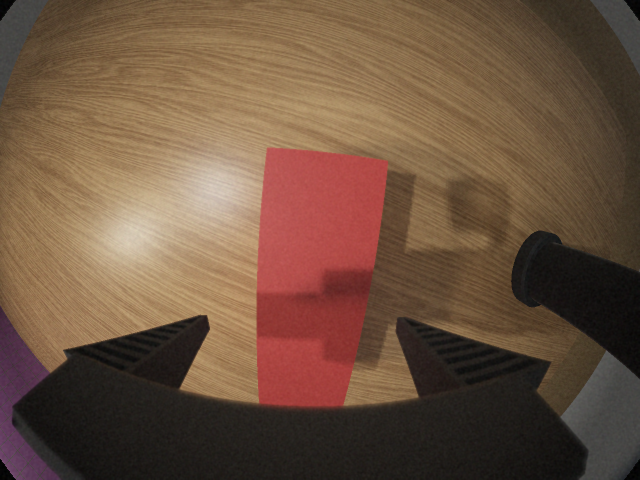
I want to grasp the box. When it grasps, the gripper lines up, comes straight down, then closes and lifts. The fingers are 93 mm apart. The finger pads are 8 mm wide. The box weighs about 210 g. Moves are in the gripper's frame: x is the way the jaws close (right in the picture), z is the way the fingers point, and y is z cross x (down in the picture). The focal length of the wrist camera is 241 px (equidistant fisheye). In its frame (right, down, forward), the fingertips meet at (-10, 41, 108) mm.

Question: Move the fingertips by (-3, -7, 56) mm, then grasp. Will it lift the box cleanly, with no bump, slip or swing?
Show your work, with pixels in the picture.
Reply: Open fingertips: (236, 273) and (370, 273)
Their height above the table: 43 mm
Way in: clear.
The fingers overlap it by 26 mm from their tips.
Width at the pads: 66 mm
Once gripped, the pads press on it about 5° from head-on.
Weight: about 210 g
Center of mass: (312, 290), 16 mm horizontally from the middle of where it's gripped
The pads can hold that.
Answer: Yes
